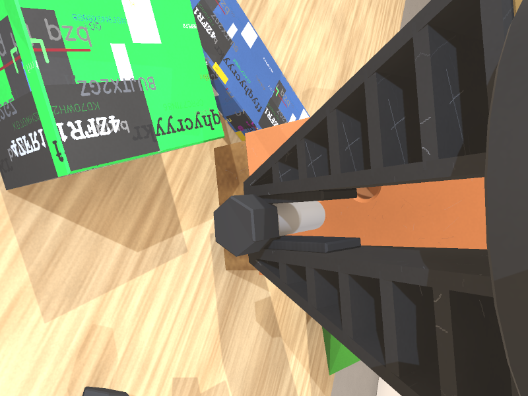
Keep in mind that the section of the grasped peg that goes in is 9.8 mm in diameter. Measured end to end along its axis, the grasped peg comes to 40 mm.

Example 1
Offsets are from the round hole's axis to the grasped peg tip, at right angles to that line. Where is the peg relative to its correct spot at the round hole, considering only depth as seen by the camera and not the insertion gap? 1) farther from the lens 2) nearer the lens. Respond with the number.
1

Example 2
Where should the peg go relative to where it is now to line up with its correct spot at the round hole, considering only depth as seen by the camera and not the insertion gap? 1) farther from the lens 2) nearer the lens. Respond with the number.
2

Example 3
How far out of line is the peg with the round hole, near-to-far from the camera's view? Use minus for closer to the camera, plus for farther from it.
+15.9 mm

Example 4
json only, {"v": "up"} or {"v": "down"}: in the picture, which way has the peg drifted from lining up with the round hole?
{"v": "down"}

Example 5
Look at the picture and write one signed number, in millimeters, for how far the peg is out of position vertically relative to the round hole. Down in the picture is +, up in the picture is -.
+8.7 mm

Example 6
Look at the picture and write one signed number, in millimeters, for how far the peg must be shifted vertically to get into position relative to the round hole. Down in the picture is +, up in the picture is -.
-8.7 mm
